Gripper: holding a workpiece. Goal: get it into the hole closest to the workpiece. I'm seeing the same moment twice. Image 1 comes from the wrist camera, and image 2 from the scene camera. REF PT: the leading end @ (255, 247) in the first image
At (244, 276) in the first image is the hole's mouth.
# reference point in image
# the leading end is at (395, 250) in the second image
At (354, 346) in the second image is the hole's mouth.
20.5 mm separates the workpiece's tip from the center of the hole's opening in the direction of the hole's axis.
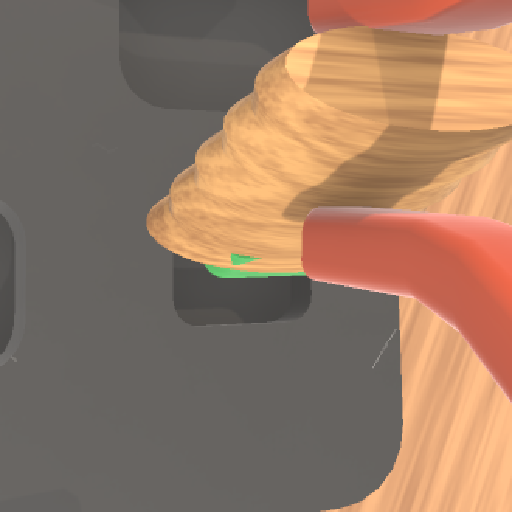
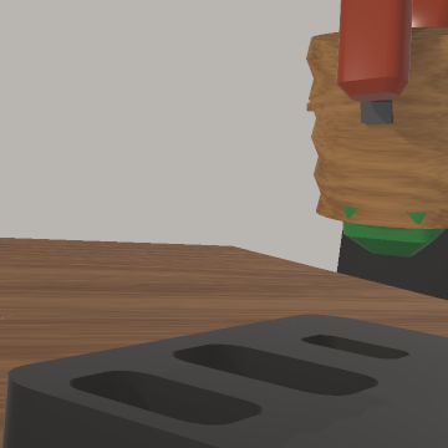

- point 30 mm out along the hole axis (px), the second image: (375, 196)
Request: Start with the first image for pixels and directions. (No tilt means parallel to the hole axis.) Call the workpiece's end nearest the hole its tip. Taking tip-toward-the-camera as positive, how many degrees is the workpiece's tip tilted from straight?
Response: 4 degrees
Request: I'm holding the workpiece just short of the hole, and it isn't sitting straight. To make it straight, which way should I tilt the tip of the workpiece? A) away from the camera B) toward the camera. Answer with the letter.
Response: A
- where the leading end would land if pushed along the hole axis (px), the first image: (198, 255)
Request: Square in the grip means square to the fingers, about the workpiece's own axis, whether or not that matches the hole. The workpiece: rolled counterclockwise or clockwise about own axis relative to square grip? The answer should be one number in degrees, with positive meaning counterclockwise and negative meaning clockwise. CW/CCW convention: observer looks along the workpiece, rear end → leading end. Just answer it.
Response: 0
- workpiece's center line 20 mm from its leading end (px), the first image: (329, 175)
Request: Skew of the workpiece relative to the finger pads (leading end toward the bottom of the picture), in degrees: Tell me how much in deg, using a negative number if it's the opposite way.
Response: 27
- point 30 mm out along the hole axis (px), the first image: (341, 267)
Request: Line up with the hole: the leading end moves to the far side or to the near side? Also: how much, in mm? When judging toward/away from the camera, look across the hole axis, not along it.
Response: far side, 6.2 mm
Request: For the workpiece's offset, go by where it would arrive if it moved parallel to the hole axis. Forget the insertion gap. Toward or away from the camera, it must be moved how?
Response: Away from the camera
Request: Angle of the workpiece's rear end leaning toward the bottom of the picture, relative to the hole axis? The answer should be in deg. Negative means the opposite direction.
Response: -19
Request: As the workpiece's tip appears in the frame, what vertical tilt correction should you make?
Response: Tip tilted up
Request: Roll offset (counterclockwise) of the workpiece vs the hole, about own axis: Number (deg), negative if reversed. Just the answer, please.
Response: 1
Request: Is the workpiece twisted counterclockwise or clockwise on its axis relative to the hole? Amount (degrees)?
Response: counterclockwise, 1°
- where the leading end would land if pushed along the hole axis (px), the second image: (380, 355)
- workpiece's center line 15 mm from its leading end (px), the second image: (392, 175)
